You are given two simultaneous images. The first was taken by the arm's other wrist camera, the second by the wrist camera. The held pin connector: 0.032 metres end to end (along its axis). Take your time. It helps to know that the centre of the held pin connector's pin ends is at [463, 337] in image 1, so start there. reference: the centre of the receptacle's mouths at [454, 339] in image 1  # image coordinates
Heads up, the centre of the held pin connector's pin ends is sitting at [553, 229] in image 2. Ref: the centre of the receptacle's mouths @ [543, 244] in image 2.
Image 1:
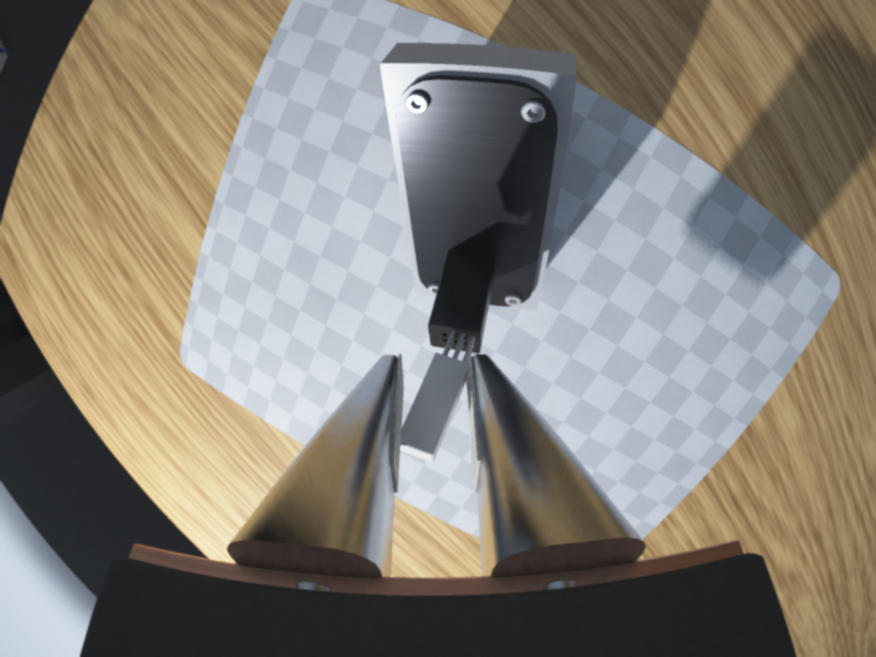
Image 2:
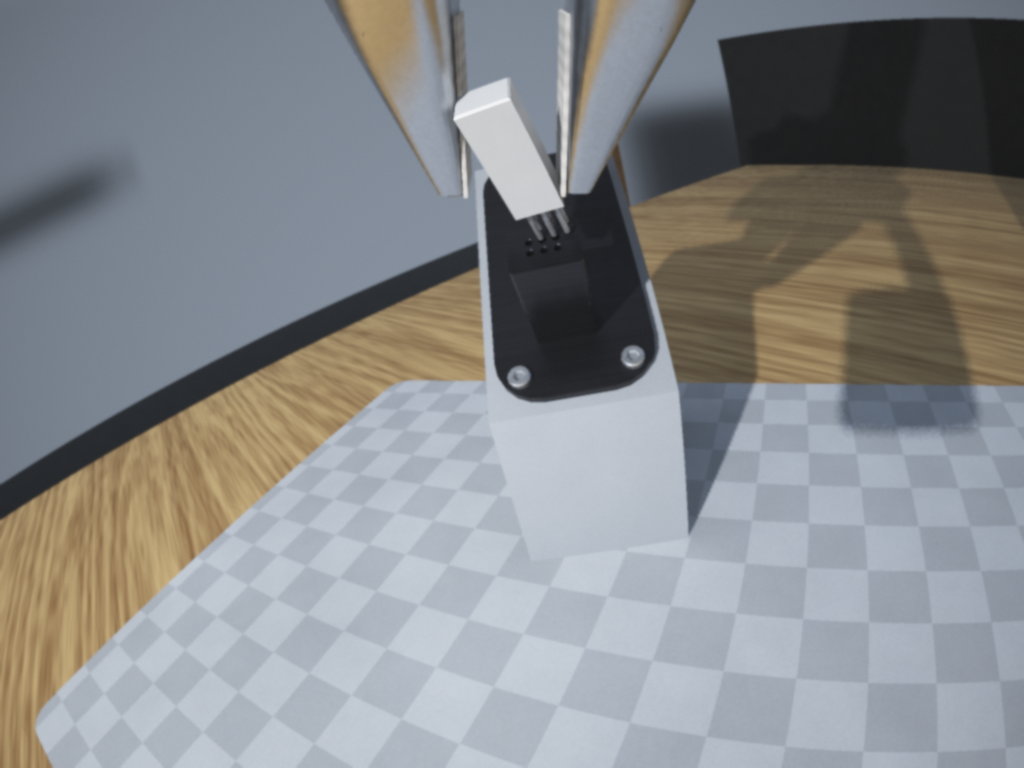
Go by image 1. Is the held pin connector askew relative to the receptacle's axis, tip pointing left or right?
right
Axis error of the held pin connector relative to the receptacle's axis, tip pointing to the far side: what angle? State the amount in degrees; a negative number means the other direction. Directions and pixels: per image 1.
-1
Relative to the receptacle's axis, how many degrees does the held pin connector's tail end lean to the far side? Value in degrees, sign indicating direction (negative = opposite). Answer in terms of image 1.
+1
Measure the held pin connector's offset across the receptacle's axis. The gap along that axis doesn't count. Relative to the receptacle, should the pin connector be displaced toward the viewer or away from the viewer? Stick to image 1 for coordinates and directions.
Away from the viewer
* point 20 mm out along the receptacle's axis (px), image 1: [437, 410]
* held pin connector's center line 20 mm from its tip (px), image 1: [434, 407]
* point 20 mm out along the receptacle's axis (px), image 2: [518, 163]
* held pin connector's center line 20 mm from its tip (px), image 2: [512, 152]
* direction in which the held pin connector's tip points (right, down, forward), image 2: [0.38, 0.39, 0.84]
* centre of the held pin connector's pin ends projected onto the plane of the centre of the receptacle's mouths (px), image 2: [554, 231]
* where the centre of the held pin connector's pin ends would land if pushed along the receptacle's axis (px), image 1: [463, 335]
